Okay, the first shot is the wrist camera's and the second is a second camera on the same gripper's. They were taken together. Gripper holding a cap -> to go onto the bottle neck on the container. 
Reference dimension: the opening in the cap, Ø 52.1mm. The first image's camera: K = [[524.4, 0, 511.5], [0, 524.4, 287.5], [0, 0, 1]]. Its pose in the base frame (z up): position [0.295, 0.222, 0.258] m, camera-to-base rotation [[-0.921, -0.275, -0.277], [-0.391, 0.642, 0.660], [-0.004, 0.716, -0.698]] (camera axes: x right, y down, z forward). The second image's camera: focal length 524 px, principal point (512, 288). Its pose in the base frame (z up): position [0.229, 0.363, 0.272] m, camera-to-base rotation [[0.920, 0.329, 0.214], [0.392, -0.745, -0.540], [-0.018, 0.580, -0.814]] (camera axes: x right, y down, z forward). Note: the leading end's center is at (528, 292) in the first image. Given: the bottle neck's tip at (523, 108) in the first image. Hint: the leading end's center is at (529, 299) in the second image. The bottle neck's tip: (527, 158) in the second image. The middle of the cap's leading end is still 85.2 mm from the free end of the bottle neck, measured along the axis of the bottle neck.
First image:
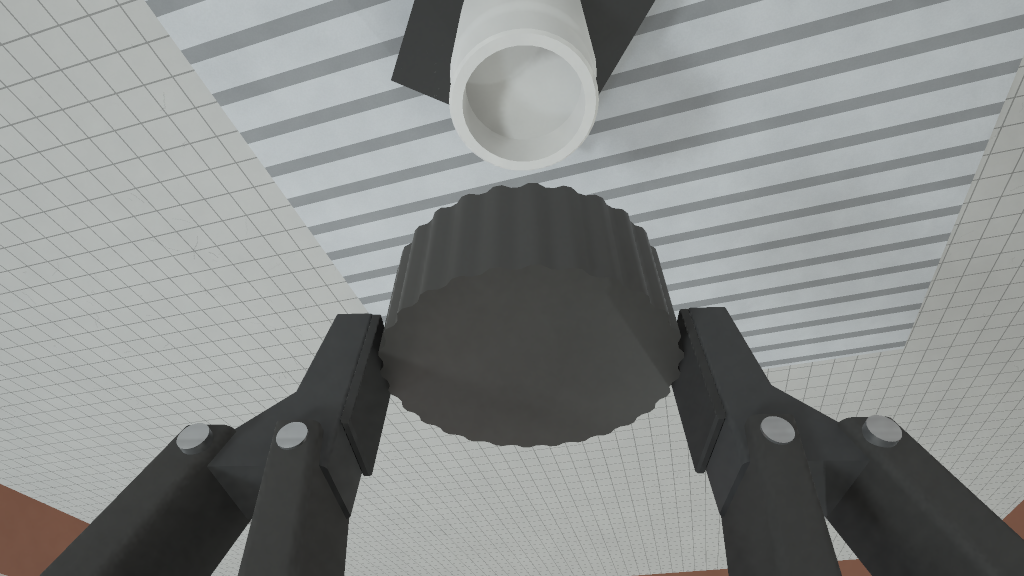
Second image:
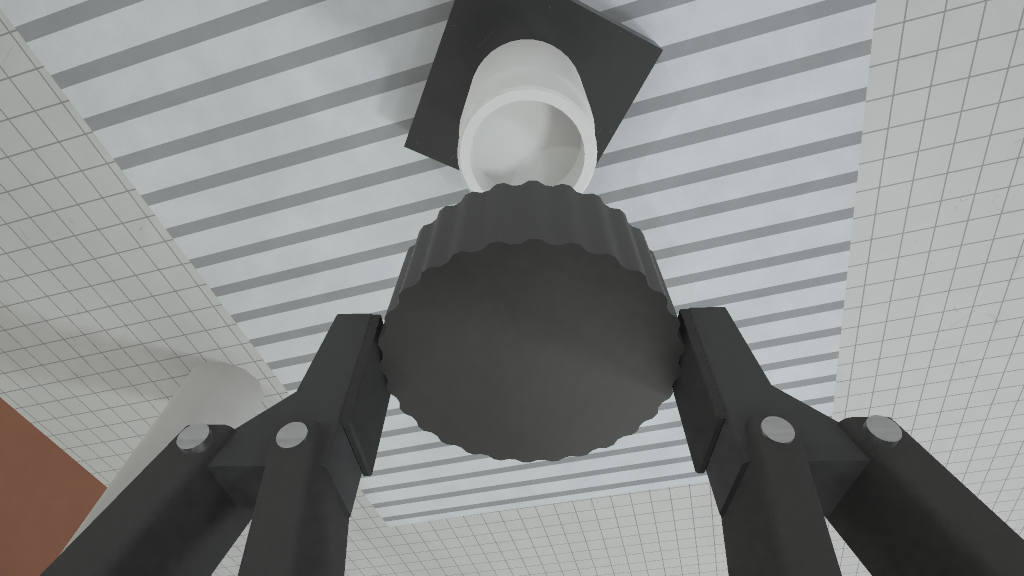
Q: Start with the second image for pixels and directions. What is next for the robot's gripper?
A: It's lined up and straight, so guide it straight on.
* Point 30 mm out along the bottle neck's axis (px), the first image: (524, 156)
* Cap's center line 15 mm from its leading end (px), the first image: (529, 345)
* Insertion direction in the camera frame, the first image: [0.00, -0.72, 0.70]
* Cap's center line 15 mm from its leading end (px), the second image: (529, 344)
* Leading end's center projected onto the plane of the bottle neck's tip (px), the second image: (527, 157)
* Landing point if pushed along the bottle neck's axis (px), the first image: (523, 109)
